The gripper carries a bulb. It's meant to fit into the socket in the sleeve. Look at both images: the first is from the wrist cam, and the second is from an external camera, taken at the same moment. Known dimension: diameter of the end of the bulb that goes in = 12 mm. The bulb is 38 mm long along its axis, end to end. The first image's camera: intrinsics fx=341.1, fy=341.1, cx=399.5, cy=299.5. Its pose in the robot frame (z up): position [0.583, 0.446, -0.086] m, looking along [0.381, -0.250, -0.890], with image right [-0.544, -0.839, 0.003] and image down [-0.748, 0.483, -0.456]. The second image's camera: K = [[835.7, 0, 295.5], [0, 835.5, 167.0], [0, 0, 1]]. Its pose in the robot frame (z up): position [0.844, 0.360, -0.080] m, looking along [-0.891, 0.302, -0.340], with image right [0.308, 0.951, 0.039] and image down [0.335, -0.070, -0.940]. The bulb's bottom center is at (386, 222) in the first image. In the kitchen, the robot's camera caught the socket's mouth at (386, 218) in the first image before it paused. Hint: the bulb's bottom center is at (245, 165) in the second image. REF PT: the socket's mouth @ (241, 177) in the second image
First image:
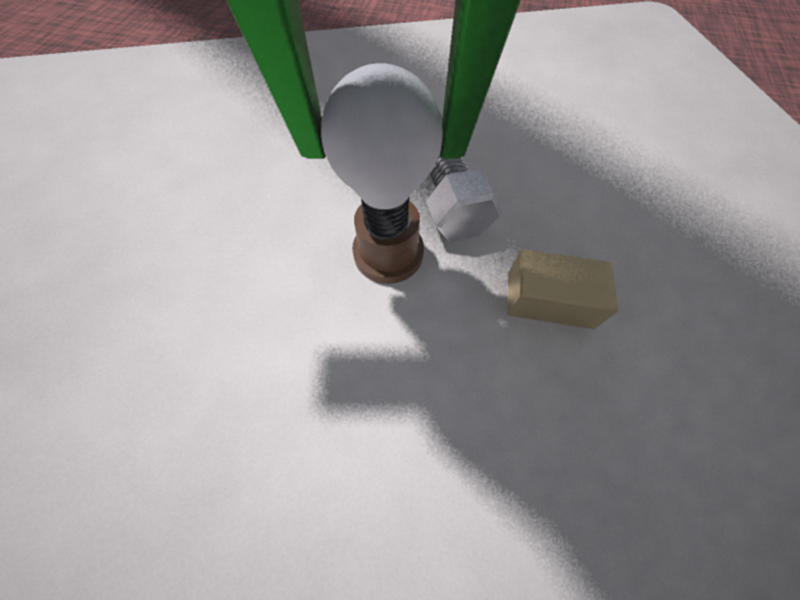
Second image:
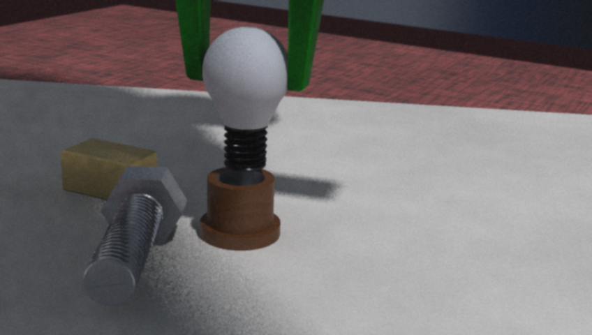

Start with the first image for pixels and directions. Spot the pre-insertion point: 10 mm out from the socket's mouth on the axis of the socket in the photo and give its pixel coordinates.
(385, 192)
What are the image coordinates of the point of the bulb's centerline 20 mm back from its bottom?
(383, 161)
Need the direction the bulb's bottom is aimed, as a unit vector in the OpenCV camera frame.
[-0.01, 0.44, 0.90]
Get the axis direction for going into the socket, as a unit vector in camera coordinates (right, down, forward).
[0.00, 0.46, 0.89]
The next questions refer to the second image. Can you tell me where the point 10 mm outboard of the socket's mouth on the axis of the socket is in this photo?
(241, 142)
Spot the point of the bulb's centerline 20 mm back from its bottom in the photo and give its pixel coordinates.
(246, 94)
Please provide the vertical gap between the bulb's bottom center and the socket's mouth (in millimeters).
2.4
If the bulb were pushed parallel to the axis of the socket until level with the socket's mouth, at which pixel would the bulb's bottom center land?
(244, 173)
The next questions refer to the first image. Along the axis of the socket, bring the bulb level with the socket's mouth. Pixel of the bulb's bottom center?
(386, 228)
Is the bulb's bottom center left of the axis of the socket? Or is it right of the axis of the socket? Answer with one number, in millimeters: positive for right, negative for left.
-0.2
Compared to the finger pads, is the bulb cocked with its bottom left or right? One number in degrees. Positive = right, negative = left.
0
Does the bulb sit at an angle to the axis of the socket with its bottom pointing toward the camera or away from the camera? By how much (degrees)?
1° away
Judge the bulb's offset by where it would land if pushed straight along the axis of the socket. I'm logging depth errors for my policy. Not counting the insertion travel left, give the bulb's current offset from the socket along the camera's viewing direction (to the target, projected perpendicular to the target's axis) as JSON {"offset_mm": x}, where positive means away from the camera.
{"offset_mm": -3.3}
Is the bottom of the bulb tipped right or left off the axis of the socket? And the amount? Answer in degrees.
0°
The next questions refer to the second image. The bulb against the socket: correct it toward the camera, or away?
toward the camera
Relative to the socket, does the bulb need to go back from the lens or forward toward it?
Forward toward the lens, 3.1 mm.
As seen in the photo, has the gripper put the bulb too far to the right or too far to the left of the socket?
It has put it too far to the right.
